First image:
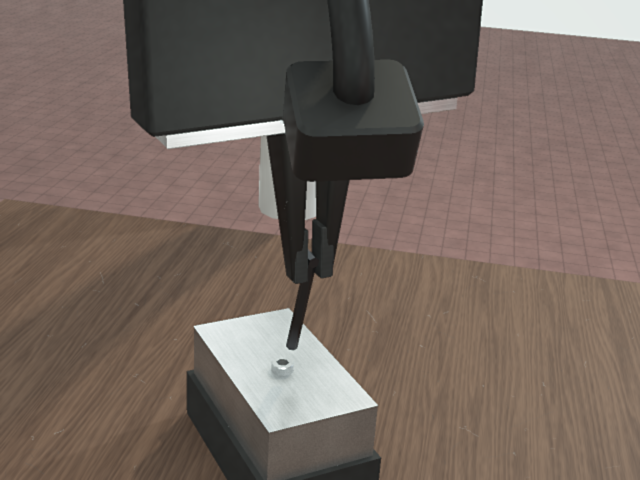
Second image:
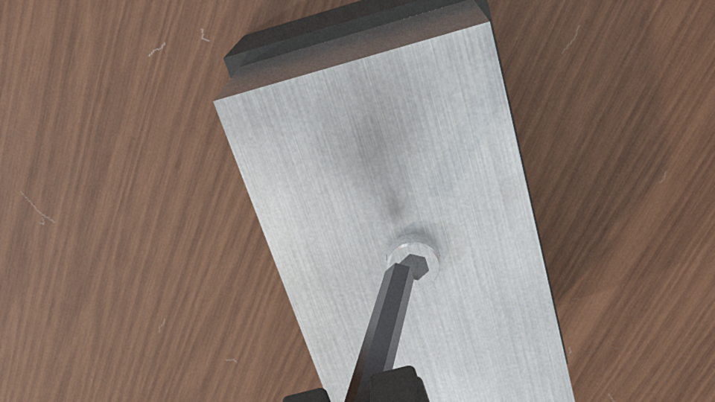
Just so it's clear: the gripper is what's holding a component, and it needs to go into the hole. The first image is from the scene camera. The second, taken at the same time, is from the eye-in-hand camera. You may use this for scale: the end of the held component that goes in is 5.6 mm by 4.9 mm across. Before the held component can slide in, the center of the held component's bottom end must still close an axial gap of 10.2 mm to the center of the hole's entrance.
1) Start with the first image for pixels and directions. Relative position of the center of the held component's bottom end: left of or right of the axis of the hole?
right
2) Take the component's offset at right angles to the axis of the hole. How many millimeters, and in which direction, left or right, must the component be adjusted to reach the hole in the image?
3.8 mm, left
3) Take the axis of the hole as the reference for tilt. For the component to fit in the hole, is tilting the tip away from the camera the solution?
Yes
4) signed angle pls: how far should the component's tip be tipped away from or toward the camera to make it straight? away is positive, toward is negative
+1.9°
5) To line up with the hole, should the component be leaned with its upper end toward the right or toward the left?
Its upper end should be leaned toward the left.
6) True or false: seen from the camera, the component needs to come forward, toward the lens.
False
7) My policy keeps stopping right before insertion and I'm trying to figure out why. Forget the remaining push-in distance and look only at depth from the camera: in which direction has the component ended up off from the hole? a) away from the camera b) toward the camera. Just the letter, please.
b
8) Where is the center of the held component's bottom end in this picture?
[291, 347]
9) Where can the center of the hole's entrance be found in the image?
[282, 362]
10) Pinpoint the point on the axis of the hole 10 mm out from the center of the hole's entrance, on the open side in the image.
[283, 344]
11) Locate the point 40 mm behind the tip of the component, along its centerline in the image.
[308, 272]
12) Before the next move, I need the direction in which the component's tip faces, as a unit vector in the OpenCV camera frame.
[-0.21, 0.90, 0.38]
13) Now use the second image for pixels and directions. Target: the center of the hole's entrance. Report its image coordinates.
[413, 267]
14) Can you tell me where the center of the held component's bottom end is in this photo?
[399, 274]
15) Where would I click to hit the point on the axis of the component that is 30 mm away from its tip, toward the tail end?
[373, 371]
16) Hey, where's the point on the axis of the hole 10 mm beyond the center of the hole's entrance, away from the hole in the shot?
[415, 292]
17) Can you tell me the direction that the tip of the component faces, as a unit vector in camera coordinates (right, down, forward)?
[0.19, -0.40, 0.90]
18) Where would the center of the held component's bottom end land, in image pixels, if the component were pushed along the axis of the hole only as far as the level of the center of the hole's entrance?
[398, 249]
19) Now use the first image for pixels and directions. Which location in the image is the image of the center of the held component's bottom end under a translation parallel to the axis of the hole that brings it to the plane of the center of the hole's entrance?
[290, 366]
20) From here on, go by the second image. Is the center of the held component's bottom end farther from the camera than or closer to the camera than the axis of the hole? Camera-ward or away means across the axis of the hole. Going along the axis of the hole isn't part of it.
closer
